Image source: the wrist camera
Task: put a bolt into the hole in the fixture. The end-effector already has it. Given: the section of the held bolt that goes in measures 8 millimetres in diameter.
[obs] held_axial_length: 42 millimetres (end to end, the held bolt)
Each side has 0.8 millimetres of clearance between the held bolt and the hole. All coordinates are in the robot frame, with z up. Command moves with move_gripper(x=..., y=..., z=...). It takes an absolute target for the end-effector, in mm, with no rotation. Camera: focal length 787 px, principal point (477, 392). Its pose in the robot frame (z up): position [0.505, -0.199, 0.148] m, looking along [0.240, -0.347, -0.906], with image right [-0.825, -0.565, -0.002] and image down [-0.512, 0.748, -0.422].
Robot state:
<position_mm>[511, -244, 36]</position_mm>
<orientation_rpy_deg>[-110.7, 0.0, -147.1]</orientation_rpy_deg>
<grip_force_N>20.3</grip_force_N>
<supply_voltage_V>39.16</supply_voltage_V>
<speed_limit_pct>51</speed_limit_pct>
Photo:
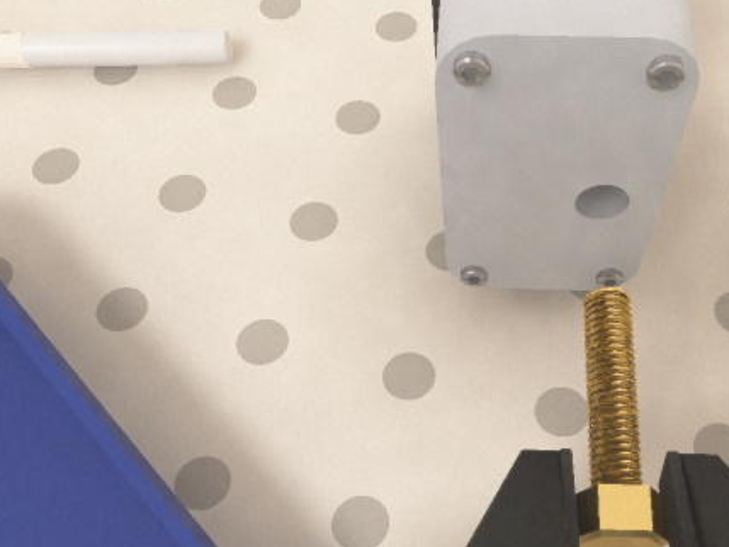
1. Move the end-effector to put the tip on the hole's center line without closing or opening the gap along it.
move_gripper(x=511, y=-244, z=36)
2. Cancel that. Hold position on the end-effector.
move_gripper(x=511, y=-244, z=36)
